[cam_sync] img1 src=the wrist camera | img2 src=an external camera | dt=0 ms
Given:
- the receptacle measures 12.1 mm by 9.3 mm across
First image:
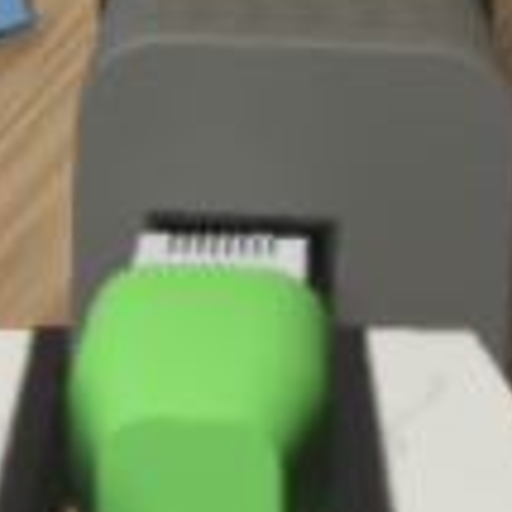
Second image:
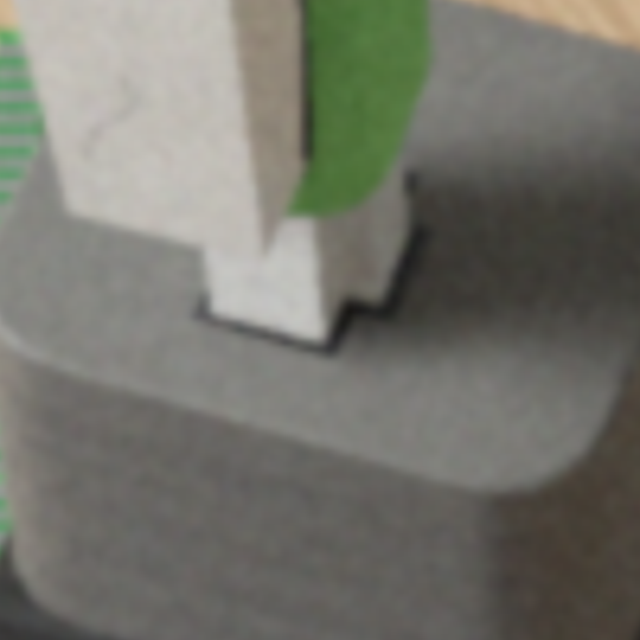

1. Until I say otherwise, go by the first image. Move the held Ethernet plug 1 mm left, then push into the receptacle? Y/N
No. That move goes the wrong way. Swing the held Ethernet plug's rear end 2° right, pivoting on its tip. Twist it 2° clockwise, as seen from its rear end. Move the held Ethernet plug 1 mm right. Then slide it straight in.
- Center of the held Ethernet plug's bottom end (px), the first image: (223, 279)
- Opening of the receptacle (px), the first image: (239, 270)
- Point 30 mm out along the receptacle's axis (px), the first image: (232, 460)
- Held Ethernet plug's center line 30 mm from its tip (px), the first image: (192, 471)
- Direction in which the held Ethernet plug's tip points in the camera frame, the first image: [0.09, -0.21, 0.97]
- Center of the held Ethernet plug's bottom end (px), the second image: (301, 247)
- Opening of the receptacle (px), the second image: (307, 245)
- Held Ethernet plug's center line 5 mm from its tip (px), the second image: (296, 198)
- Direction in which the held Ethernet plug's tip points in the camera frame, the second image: [-0.02, 0.56, 0.83]
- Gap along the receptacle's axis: 1 mm
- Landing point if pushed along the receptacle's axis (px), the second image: (302, 261)
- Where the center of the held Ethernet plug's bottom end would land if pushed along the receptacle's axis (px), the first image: (224, 272)
